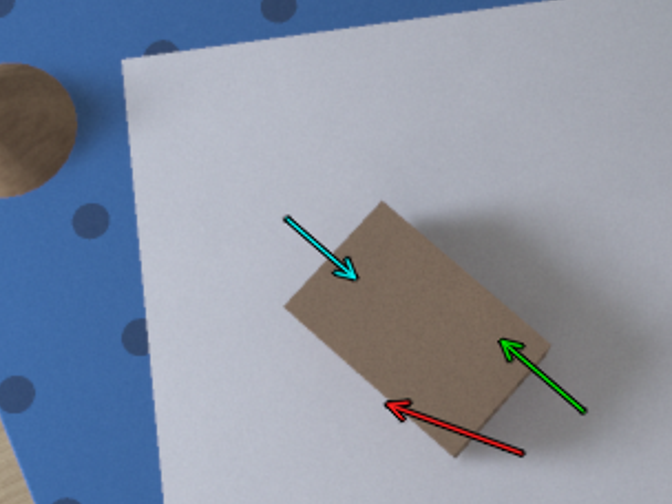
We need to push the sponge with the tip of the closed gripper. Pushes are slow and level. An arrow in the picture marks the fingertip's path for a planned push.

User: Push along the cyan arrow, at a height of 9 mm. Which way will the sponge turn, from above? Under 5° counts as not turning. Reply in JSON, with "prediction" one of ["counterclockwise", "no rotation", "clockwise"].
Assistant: {"prediction": "no rotation"}
